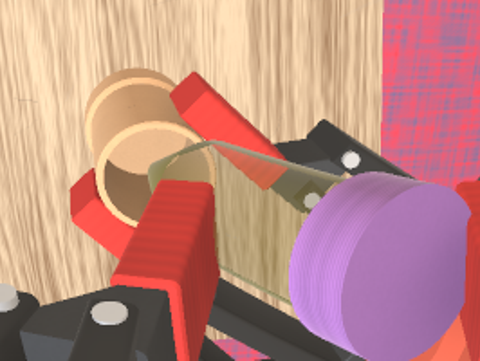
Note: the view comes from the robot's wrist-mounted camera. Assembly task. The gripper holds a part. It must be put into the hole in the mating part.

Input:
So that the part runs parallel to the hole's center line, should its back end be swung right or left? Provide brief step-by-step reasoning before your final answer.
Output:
Leading end at (159, 172)
50 mm back along its center line: (291, 231)
If it were straight, that would be at (197, 276)
The difference has a component of 105.4 px right
At about 5.71 px/mm, that's 105.4 / 5.71 = 18.5 mm
Its back end leans asin(18.5 / 50) = 22° that way, so its leading end points left
So: Left
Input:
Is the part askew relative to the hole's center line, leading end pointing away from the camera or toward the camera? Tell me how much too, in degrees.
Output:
Away, 1 deg
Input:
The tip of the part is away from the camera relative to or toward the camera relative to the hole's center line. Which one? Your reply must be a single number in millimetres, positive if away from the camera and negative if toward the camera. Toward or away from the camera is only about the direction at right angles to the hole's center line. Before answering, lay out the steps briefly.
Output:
Leading end at (159, 172), hole at (157, 178)
Gap along the axis ≈ 6.6 mm
Pushed straight in, it lands at (155, 163)
Its miss has a component of 15.0 px toward the camera
Scale that way ≈ 3.74 px/mm
Offset = 15.0 / 3.74 = 4.0 mm
So: -4.0
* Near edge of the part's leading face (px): (155, 161)
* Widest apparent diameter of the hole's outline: 107 px
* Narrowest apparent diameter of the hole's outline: 96 px
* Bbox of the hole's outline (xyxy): [103, 128, 210, 225]
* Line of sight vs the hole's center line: 23 deg
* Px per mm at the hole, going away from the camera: 3.7
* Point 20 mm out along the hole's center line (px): (168, 211)
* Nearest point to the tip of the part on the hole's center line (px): (160, 188)
